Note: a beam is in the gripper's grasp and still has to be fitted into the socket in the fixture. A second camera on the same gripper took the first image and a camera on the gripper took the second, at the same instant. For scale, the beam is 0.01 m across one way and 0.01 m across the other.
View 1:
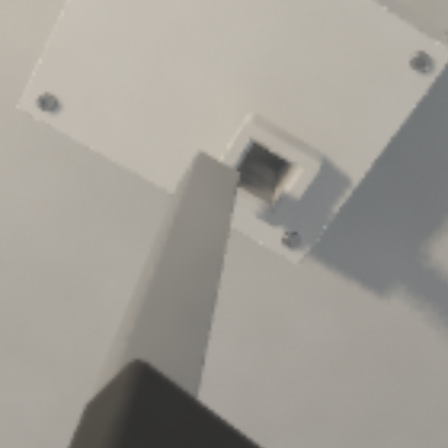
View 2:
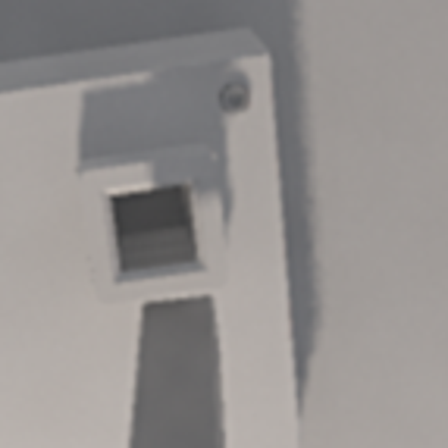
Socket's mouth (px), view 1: (263, 176)
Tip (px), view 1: (208, 180)
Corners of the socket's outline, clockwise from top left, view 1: (253, 143), (298, 169), (271, 208), (228, 183)
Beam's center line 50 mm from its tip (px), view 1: (171, 301)
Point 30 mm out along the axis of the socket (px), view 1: (247, 241)
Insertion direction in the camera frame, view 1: [0.06, -0.43, 0.90]
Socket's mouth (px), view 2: (155, 230)
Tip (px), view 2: (181, 333)
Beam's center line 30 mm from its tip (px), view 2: (180, 416)
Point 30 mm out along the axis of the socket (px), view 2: (173, 297)
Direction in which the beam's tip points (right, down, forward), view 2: [0.04, -0.47, 0.88]
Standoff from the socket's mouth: 13.1 mm
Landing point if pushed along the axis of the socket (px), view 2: (173, 302)
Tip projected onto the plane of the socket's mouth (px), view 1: (217, 156)

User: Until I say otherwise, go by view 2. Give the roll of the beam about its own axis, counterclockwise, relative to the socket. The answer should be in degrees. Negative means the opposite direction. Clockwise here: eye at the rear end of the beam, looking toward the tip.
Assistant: 0

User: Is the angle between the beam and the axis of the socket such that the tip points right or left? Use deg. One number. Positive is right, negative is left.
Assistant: 5

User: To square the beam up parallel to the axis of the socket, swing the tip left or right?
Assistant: Left

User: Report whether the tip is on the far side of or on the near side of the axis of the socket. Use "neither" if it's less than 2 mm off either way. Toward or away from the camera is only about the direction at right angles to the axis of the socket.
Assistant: Far side

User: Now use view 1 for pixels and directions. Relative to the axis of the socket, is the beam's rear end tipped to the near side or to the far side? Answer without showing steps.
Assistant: Near side

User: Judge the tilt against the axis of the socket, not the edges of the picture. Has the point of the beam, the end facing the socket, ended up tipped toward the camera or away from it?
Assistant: Away from it
